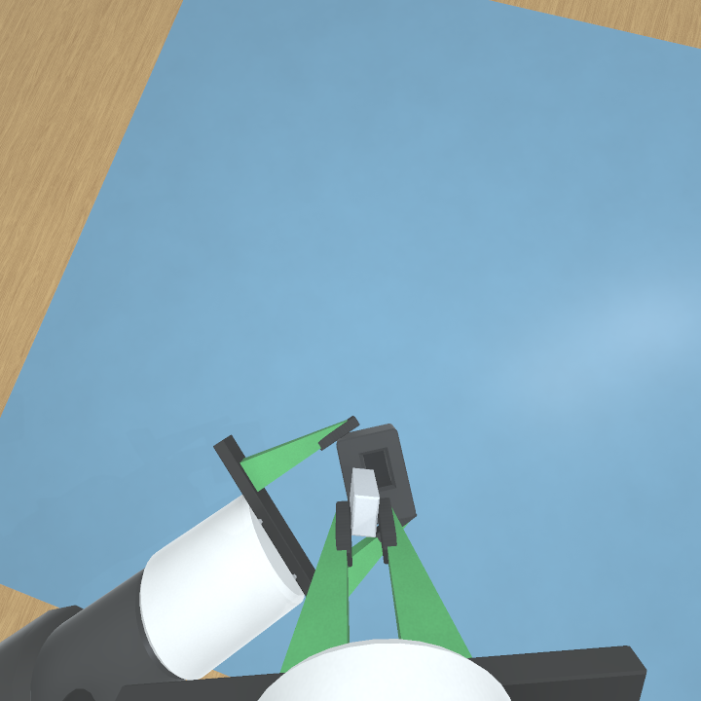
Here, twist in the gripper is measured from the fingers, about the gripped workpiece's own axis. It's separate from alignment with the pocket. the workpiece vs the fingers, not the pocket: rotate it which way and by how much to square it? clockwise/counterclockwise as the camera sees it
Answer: counterclockwise, 10°
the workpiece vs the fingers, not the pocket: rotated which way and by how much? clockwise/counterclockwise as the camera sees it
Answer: clockwise, 10°
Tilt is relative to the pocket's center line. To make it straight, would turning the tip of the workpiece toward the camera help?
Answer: No
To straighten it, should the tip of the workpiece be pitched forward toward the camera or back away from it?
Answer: The tip should be pitched back away from the camera.
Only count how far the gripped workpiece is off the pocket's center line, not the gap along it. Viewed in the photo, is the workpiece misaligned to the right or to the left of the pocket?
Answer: Left
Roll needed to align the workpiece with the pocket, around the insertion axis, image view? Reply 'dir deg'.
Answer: ccw 18
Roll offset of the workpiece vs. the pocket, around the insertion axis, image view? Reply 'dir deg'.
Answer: cw 18
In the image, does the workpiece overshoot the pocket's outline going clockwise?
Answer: Yes.
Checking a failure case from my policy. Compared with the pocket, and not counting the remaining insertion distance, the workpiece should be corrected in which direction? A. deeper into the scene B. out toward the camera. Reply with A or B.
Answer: B
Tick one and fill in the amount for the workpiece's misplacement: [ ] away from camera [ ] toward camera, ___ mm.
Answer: Away from camera, 2.6 mm
